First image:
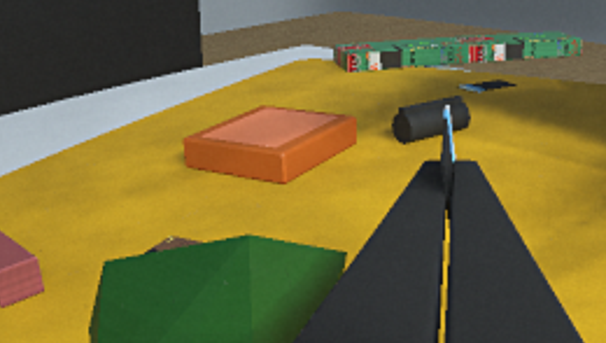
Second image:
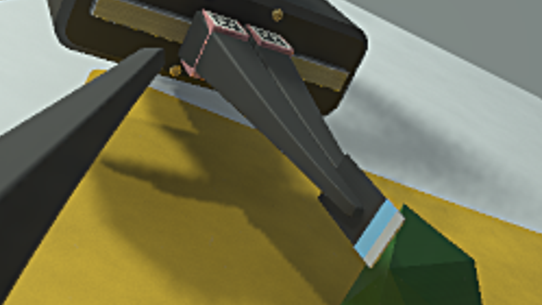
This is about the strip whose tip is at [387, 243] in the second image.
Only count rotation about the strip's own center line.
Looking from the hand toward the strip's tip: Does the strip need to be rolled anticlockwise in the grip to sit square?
no
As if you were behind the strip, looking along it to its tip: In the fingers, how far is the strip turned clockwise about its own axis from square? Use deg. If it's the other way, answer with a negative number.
-7
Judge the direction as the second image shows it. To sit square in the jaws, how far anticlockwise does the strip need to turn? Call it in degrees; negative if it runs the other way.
7
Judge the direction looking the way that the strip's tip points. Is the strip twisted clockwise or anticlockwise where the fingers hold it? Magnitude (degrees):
anticlockwise, 7 degrees
